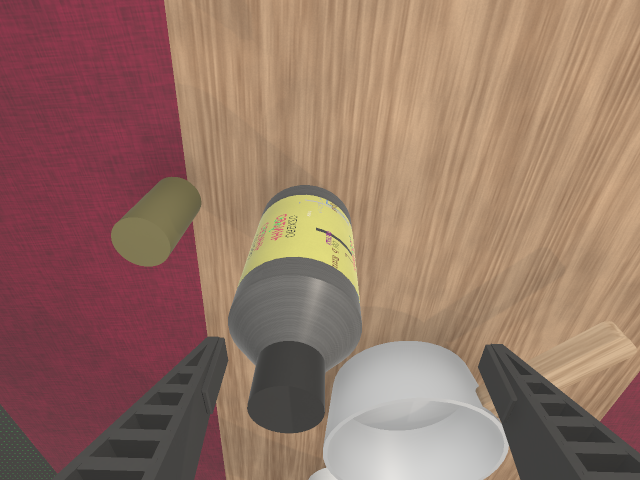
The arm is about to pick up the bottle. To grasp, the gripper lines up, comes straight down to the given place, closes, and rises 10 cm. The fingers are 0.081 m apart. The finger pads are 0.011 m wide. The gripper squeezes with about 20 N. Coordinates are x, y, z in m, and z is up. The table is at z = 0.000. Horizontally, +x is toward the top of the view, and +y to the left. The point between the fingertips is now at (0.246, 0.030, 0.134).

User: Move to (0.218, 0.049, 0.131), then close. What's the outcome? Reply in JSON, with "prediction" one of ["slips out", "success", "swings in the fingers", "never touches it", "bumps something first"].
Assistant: {"prediction": "success"}

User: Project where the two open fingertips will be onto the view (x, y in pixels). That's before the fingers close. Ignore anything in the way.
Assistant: (187, 394) and (407, 400)

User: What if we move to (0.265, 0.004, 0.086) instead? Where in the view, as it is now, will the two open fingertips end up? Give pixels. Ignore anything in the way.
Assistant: (312, 224) and (513, 229)

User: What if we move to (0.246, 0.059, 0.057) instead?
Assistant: (204, 228) and (366, 232)

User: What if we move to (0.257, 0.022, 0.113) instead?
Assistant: (258, 281) and (490, 286)

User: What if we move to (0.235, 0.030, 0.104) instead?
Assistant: (248, 310) and (448, 315)

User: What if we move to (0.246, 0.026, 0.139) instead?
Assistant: (234, 362) and (499, 369)

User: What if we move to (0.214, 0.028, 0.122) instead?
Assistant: (248, 381) and (455, 387)

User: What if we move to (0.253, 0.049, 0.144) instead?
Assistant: (147, 357) and (430, 364)

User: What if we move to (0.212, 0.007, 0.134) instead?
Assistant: (301, 413) and (523, 419)
